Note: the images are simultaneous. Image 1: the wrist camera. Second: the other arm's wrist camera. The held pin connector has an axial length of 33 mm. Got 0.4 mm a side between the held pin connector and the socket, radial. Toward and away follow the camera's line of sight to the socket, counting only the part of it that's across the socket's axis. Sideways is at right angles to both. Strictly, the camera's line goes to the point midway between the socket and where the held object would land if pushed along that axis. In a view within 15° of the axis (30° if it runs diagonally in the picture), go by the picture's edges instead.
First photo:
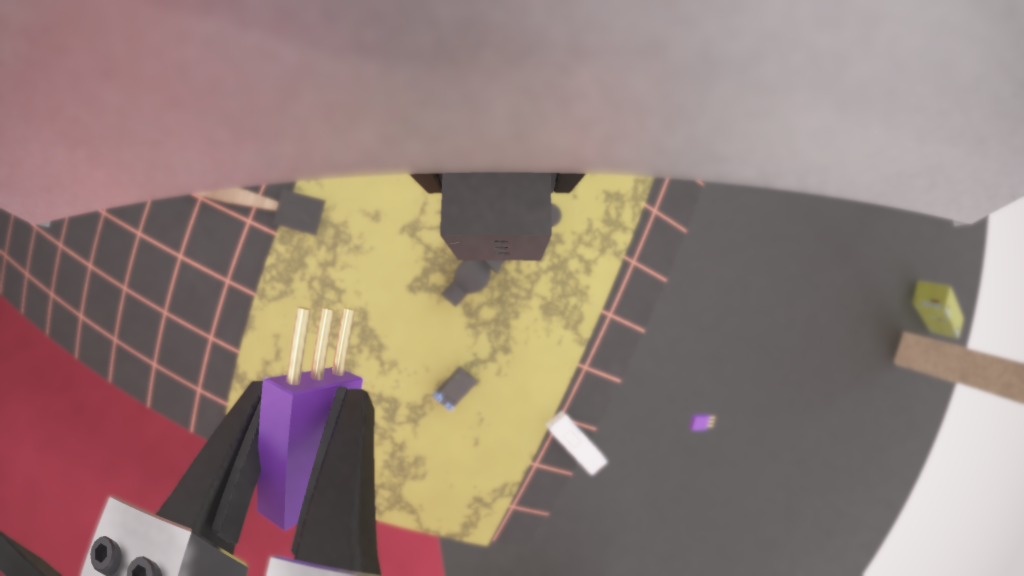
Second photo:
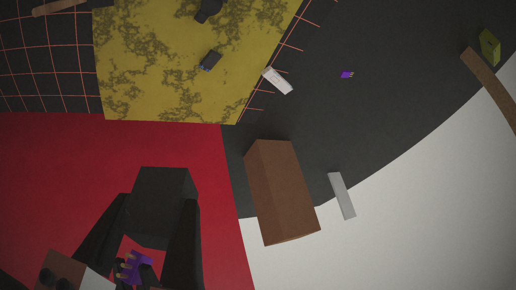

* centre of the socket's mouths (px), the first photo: x=501, y=248
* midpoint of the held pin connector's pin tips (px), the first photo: x=328, y=308
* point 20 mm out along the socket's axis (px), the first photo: x=500, y=361
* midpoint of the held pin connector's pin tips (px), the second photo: x=122, y=265
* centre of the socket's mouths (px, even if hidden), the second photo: x=172, y=223
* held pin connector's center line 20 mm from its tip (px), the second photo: x=136, y=268
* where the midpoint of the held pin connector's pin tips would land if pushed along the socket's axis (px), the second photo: x=105, y=256
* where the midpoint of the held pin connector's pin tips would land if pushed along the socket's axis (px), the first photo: x=333, y=226

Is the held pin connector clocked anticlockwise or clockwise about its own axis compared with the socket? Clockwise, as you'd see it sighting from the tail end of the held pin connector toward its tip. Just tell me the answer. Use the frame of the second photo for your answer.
anticlockwise

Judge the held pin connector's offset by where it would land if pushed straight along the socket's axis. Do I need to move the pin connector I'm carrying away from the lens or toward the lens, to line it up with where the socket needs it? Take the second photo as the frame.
I need to move it toward the lens.

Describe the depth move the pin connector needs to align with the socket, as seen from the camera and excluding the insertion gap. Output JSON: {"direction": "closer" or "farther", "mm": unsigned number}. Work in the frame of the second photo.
{"direction": "closer", "mm": 16.0}

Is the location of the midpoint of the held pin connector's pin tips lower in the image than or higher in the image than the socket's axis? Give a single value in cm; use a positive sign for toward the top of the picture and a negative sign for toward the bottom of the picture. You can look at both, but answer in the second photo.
-2.53

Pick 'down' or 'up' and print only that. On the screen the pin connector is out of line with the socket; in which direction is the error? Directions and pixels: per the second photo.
down

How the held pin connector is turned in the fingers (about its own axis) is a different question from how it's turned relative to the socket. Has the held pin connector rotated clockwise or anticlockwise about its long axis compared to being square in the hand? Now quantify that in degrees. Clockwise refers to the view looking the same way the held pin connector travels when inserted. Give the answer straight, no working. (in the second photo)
anticlockwise, 16°

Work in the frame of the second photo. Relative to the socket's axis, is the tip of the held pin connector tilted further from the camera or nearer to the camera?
nearer
